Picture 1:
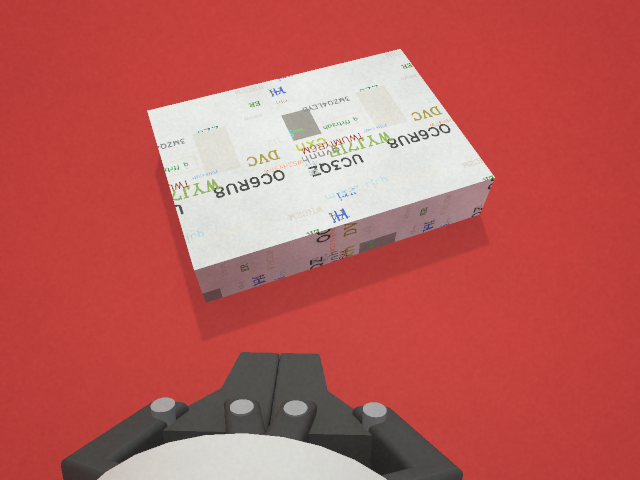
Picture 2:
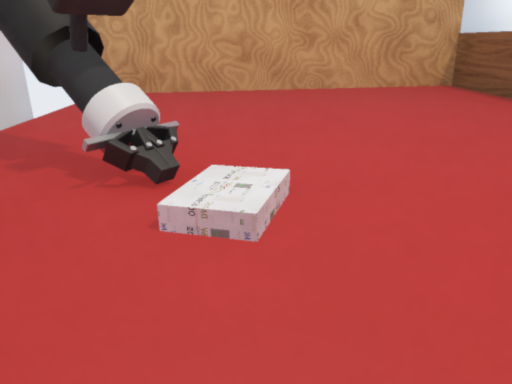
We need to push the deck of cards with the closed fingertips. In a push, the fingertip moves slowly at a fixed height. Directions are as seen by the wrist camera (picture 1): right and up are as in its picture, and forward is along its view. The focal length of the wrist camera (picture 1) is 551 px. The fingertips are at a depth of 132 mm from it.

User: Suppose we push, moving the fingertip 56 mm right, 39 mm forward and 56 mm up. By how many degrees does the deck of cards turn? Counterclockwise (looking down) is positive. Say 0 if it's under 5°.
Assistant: 17
